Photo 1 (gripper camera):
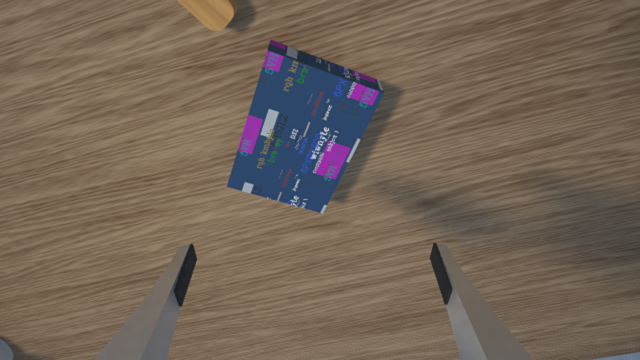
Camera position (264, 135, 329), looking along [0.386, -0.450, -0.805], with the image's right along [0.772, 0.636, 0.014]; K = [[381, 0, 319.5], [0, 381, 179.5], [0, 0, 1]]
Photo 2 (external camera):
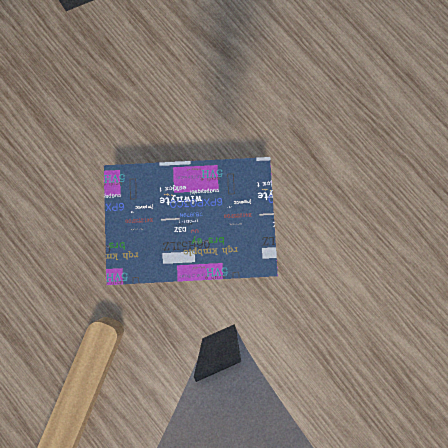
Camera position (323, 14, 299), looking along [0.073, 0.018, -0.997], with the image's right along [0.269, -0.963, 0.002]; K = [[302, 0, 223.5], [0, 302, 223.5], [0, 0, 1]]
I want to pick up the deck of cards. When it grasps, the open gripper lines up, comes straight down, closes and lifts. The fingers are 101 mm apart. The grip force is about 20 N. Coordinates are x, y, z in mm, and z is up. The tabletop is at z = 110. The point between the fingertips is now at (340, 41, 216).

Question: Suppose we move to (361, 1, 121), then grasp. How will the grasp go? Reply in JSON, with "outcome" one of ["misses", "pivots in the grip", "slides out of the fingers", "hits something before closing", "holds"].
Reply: {"outcome": "slides out of the fingers"}

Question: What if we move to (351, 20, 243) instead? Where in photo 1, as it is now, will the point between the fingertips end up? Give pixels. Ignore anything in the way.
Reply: (302, 340)

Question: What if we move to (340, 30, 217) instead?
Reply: (298, 266)
